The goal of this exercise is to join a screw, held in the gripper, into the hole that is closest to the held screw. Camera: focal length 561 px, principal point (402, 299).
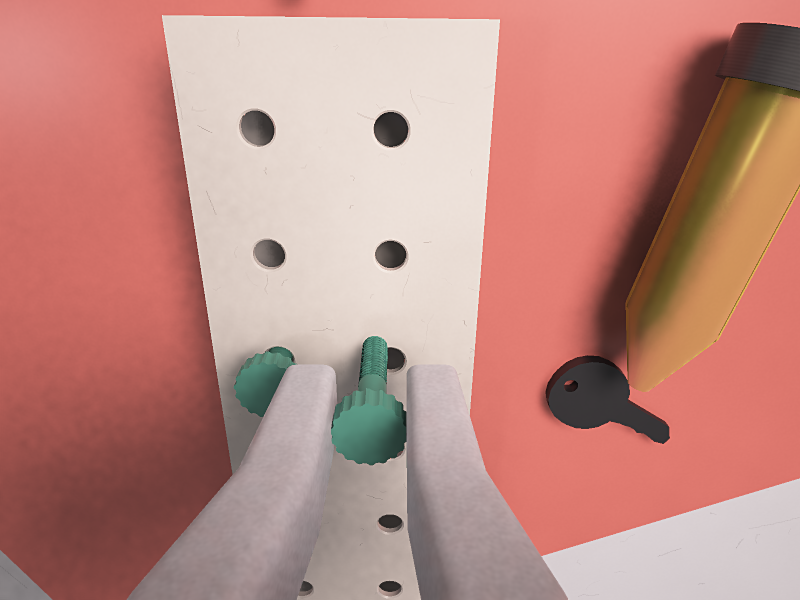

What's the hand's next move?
Move the screw 3.8 mm right and 4.0 mm away from the camera. Then guide it straight in.
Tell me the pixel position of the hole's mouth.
(390, 361)
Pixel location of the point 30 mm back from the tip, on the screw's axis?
(369, 431)
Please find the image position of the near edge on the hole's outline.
(391, 348)
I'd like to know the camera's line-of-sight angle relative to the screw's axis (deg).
32 degrees
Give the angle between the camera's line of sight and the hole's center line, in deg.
32 degrees
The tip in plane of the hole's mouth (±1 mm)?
Yes
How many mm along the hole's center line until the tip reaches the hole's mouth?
0.2 mm
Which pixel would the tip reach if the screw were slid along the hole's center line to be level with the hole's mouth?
(375, 345)
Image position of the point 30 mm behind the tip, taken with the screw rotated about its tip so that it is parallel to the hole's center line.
(368, 428)
